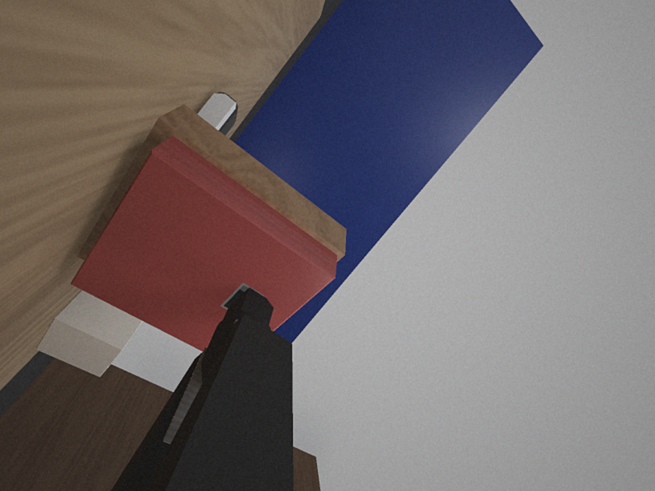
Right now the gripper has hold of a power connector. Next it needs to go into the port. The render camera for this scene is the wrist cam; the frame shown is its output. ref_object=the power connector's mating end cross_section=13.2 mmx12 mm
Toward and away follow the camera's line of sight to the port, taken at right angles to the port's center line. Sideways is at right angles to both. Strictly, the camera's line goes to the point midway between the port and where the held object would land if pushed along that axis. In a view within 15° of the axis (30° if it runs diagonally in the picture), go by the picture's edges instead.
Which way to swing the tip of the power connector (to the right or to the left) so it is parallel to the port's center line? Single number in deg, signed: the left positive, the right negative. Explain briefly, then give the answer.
Tip at [252, 305]
10 mm back along its center line: [245, 326]
If it were straight, that would be at [245, 326]
The difference has a component of 0.0 px to the left
At about 3.03 px/mm, that's 0.0 / 3.03 = 0.0 mm
Its back end leans asin(0.0 / 10) = 0° that way
=> 0

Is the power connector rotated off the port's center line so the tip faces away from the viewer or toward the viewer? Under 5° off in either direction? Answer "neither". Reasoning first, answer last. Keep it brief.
Tip at [252, 305]
10 mm back along its center line: [245, 326]
If it were straight, that would be at [245, 326]
The difference has a component of 0.0 px toward the viewer
At about 2.02 px/mm, that's 0.0 / 2.02 = 0.0 mm
Its back end leans asin(0.0 / 10) = 0° that way
=> neither

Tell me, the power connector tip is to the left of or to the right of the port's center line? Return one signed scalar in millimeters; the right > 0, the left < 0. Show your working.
Tip at [252, 305], port at [247, 304]
Gap along the axis ≈ 0.1 mm
Pushed straight in, it lands at [253, 305]
Its miss has a component of 5.1 px to the right
Scale that way ≈ 2.83 px/mm
Offset = 5.1 / 2.83 = 1.8 mm
=> 1.8
